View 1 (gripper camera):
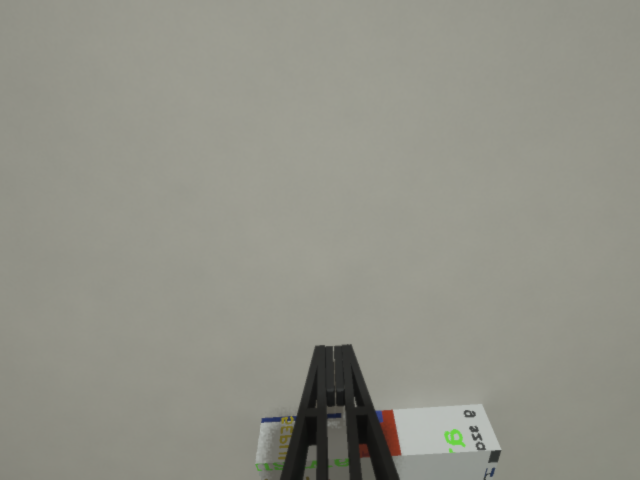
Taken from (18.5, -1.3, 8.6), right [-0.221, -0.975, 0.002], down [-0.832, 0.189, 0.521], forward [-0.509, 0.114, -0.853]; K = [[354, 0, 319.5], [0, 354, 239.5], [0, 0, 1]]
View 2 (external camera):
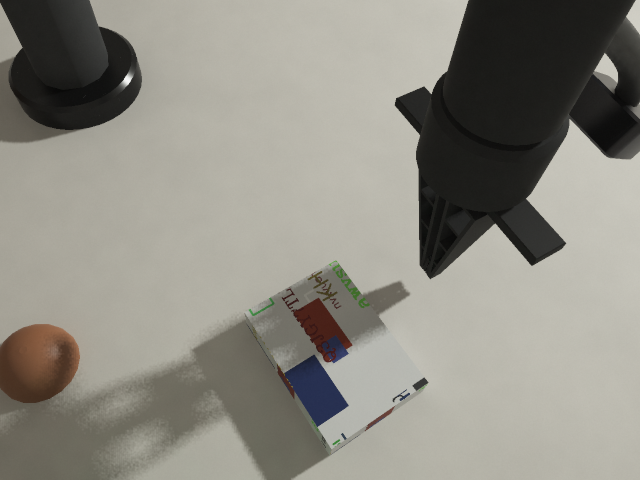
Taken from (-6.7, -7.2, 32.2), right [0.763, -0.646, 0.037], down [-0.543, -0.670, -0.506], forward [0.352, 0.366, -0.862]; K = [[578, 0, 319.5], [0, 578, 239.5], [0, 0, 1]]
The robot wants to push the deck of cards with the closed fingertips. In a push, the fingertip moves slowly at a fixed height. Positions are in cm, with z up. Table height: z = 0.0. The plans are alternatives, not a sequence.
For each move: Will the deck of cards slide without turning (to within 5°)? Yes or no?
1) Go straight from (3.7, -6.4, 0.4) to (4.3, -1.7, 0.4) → No
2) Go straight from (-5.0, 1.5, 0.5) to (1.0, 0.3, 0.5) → Yes
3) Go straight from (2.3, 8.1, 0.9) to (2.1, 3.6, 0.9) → Yes
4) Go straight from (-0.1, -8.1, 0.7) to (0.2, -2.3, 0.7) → No
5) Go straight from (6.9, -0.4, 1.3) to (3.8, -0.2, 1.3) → Yes
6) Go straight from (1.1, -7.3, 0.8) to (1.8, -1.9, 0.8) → Yes
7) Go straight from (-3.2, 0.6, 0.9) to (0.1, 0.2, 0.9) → Yes
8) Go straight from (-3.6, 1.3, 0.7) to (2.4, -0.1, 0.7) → Yes
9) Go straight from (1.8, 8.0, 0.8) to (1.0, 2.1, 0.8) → No
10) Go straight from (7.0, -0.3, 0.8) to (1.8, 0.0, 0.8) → Yes
